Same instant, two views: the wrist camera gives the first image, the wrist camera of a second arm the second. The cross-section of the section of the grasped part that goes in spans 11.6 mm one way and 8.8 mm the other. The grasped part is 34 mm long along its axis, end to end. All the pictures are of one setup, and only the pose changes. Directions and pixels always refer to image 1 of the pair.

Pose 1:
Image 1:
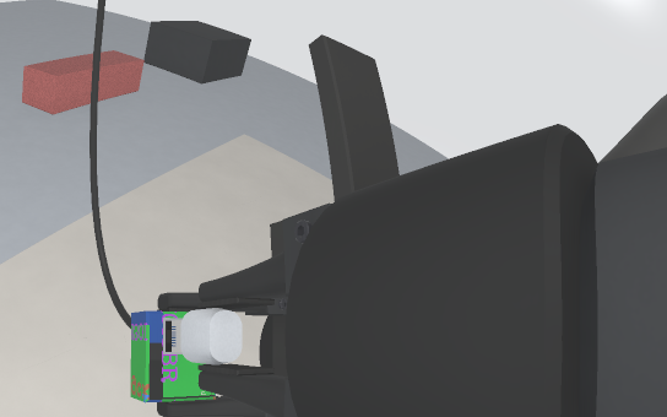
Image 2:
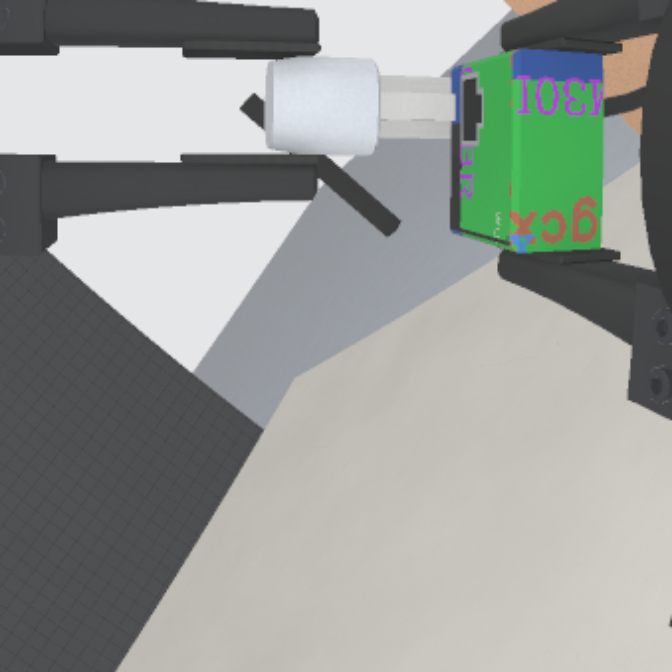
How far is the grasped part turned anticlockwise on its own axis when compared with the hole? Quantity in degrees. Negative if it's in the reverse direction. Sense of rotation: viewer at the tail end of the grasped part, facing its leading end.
0

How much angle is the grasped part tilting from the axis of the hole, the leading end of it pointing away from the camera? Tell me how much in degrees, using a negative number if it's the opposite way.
0
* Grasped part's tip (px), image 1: (179, 336)
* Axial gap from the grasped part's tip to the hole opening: 5.1 mm

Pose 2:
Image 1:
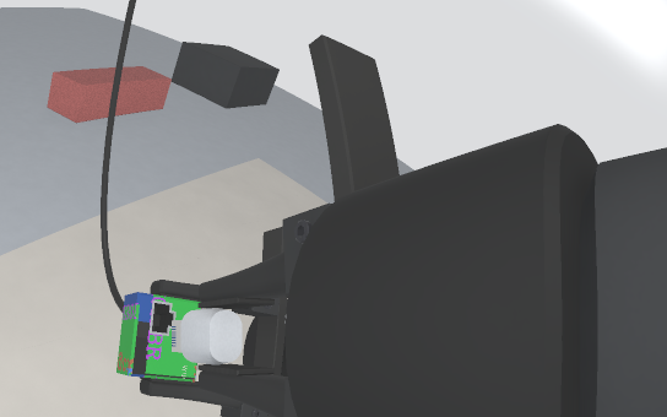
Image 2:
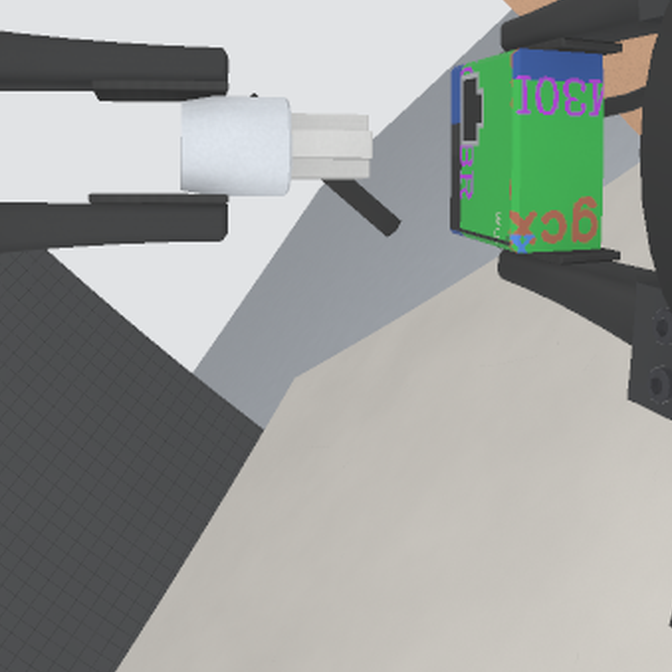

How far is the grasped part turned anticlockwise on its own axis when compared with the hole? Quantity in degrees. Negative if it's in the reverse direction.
6

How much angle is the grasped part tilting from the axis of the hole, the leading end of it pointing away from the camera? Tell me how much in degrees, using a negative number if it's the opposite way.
0
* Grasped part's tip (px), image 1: (179, 336)
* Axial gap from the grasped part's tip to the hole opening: 21.1 mm

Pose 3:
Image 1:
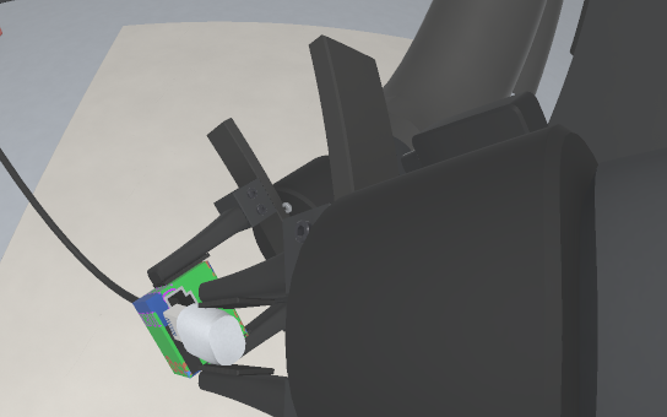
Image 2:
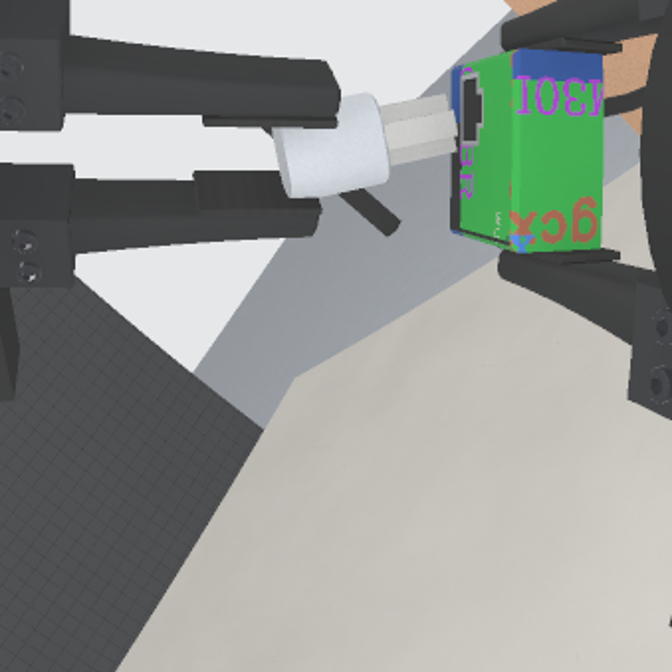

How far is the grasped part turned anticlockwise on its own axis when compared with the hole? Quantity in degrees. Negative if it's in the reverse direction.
-1

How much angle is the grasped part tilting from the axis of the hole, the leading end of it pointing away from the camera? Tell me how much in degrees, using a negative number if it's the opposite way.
-6
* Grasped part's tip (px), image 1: (175, 321)
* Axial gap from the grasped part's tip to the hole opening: 2.6 mm
